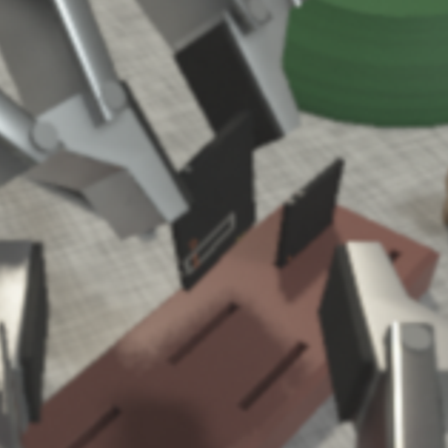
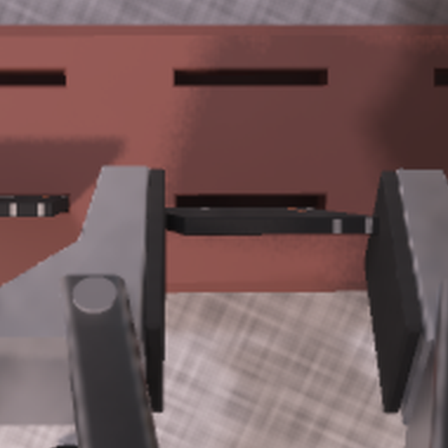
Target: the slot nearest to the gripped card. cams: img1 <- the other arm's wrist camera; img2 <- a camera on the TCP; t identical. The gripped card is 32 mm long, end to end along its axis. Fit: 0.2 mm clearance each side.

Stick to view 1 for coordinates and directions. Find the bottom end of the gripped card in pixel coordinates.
(219,255)
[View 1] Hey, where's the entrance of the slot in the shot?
(203,332)
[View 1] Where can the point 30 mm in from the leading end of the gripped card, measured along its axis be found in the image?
(208,154)
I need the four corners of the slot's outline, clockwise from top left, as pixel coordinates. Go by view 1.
(165,359), (231,301), (239,306), (174,364)
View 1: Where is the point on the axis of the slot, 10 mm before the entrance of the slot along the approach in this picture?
(205,301)
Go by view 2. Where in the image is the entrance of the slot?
(251,202)
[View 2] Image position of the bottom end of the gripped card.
(220,214)
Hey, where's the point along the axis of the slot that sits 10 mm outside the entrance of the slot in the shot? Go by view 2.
(254,205)
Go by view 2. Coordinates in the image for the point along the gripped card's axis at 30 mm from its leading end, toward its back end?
(280,225)
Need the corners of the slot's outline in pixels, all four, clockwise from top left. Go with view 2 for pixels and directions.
(175,195), (326,194), (326,210), (175,211)
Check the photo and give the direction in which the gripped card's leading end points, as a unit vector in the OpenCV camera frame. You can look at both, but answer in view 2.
[-0.23, -0.15, 0.96]
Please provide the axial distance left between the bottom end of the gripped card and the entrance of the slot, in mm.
19 mm
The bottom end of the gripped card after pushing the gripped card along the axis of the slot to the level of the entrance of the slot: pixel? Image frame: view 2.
(216,208)
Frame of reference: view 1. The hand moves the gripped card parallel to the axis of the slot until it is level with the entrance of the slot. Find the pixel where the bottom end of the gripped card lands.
(215,317)
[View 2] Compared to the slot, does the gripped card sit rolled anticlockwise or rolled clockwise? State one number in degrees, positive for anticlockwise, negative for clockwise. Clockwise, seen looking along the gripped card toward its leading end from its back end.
-1
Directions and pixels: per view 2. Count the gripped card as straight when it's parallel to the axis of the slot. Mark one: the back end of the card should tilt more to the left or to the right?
left
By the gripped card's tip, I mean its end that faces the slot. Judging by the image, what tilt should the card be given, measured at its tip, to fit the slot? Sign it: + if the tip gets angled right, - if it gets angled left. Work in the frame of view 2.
12°
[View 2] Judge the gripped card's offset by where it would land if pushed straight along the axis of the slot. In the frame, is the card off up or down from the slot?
down
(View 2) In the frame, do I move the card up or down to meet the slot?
up
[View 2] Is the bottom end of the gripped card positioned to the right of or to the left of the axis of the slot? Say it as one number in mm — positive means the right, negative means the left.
-6
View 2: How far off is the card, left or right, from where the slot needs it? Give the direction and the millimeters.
6 mm left
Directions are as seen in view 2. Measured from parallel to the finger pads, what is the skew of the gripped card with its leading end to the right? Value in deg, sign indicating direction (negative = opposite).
-12
